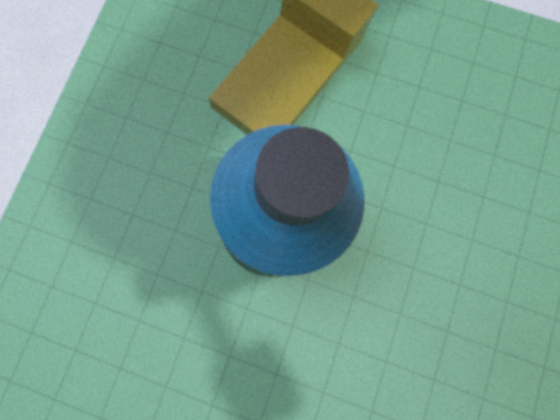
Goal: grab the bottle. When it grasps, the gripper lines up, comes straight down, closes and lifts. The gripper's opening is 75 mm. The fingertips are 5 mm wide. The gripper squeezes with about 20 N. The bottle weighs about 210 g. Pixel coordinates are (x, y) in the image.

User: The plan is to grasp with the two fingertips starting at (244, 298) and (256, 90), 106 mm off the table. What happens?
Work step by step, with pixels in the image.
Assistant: Way in: clear.
The fingers overlap it by 20 mm from their tips.
They meet a corner or a slope.
That's too steep for friction to hold.
Answer: It slips out as the fingers close.
